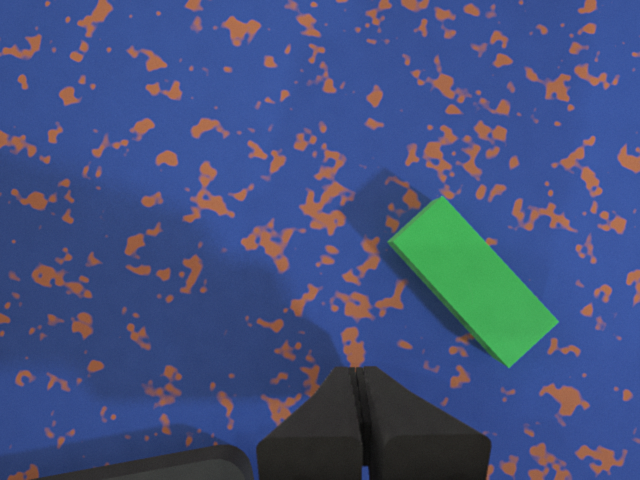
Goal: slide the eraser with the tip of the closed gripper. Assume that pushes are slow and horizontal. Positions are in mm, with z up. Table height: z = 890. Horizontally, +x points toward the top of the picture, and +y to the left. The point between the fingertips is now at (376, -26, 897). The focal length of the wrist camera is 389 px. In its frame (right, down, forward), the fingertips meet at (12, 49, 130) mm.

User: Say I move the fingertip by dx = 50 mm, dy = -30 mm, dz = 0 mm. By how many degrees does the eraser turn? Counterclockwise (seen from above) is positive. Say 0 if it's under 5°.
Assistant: -35

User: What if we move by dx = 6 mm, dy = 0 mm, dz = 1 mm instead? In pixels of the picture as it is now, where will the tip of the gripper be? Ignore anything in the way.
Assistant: (355, 369)
